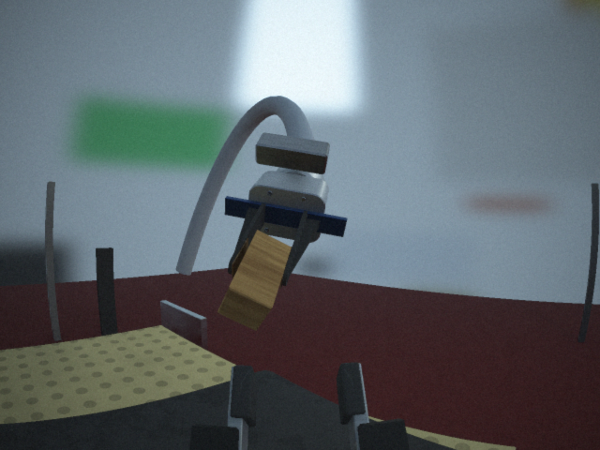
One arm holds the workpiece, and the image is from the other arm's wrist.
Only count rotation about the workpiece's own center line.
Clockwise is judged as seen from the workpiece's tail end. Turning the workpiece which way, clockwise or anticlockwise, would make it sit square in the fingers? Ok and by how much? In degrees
clockwise, 19°
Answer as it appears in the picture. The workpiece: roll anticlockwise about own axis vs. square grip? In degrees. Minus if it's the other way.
-19
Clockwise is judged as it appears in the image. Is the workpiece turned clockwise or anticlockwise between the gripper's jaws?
clockwise
